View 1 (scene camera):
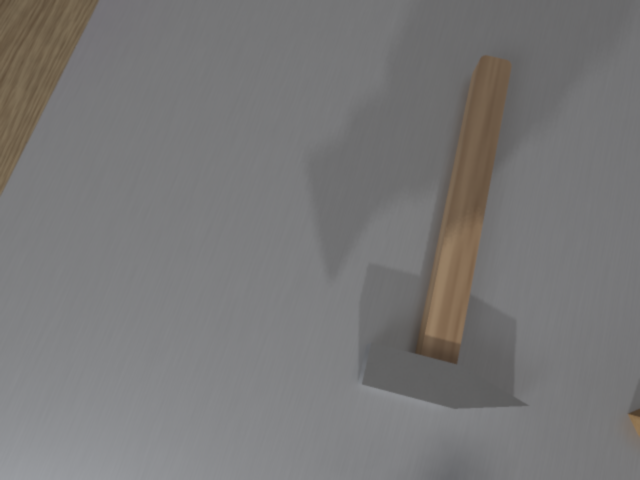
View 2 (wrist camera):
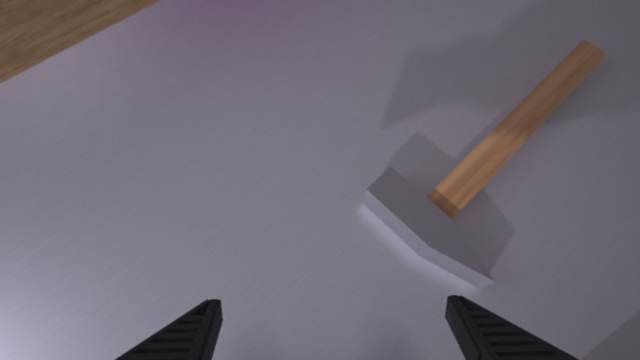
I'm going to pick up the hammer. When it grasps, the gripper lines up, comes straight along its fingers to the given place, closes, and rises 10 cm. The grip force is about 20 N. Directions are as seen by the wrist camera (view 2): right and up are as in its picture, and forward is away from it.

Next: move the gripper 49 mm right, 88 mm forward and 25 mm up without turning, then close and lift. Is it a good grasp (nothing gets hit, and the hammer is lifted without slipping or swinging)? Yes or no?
Yes

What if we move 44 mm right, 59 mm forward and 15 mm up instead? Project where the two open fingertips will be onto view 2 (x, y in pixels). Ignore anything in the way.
[336, 242] and [494, 241]

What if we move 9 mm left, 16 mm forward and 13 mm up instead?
[209, 266] and [411, 263]

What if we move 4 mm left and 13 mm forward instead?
[219, 298] and [424, 295]

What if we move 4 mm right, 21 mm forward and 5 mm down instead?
[244, 305] and [439, 302]
